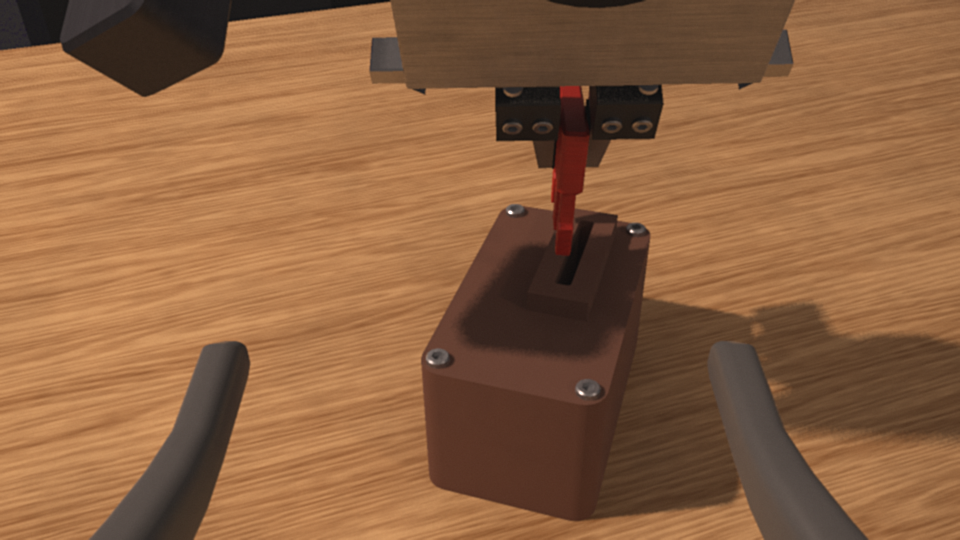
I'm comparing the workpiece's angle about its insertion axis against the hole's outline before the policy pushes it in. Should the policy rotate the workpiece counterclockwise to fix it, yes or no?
No.

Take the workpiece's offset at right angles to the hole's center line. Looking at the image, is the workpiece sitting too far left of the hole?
Yes

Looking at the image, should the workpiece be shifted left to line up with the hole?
No

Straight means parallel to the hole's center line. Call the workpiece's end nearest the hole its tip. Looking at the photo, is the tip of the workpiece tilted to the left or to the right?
To the left.

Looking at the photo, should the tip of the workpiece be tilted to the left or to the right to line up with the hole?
To the right.

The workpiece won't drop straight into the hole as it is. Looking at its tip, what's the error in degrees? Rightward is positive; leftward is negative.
-2.1°

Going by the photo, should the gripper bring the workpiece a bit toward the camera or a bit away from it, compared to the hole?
A bit toward the camera, 1.0 mm.
